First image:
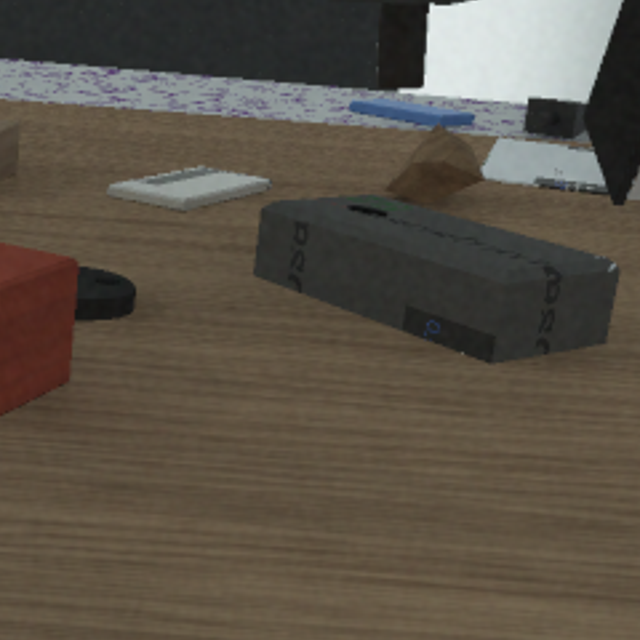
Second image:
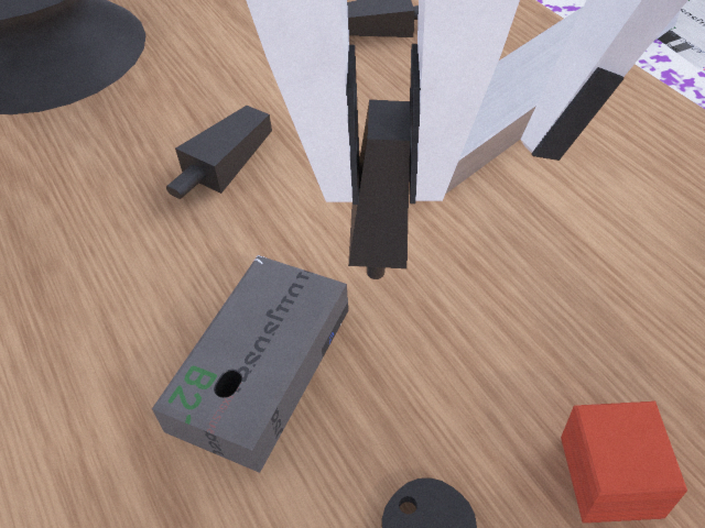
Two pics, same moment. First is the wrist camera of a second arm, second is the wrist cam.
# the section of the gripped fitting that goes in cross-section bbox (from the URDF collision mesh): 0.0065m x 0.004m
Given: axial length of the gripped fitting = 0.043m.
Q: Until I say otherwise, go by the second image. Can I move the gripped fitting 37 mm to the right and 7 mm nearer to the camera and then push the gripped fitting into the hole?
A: Not yet. That move goes the wrong way. Tilt the gripped fitting's top 3° to the left and 4° further from the camera, pivoting on its bottom. Twist it 21° clockwise, as seen from its top. Shift the gripped fitting 37 mm to the left and 7 mm nearer to the camera. Then slide it straight in.
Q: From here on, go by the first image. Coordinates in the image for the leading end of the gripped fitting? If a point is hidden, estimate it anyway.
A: [399, 86]
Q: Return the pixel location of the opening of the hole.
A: [368, 210]
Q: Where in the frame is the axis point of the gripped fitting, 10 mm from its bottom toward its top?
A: [404, 11]
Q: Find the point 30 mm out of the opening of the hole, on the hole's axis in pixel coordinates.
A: [393, 27]
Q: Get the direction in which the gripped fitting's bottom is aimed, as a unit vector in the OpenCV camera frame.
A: [0.02, 0.95, 0.30]
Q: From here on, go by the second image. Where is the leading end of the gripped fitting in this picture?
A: [375, 268]
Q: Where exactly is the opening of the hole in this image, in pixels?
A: [228, 383]
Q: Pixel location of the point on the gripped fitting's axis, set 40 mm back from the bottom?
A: [387, 132]
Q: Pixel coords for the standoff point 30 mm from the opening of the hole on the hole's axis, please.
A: [202, 306]
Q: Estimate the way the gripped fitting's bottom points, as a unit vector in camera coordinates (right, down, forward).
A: [-0.03, 0.60, 0.80]
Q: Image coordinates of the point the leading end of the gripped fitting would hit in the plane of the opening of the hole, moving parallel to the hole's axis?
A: [377, 331]
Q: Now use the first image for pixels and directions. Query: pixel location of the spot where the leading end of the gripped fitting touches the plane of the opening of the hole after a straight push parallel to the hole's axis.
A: [374, 260]
